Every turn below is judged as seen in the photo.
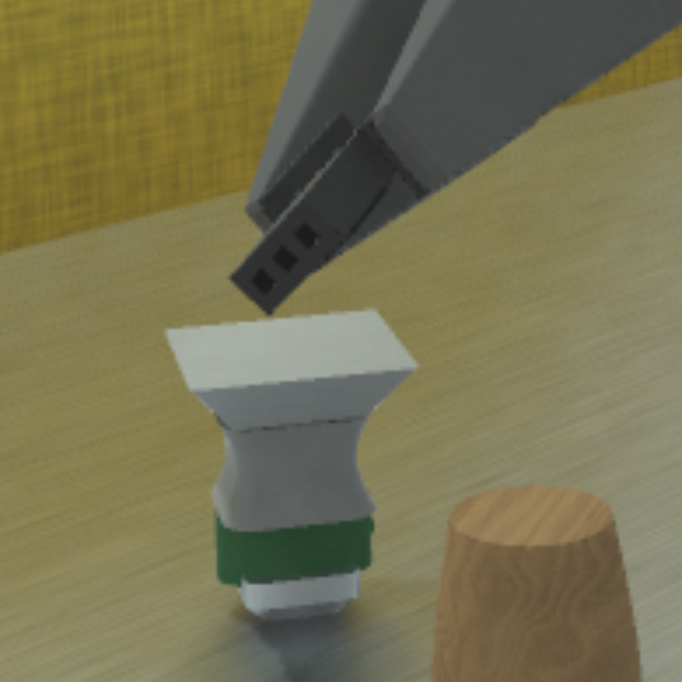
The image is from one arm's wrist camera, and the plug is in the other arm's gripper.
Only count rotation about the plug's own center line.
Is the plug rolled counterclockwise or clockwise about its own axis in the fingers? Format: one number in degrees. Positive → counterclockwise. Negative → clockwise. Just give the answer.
9

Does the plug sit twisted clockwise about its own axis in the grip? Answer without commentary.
no

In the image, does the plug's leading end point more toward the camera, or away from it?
toward
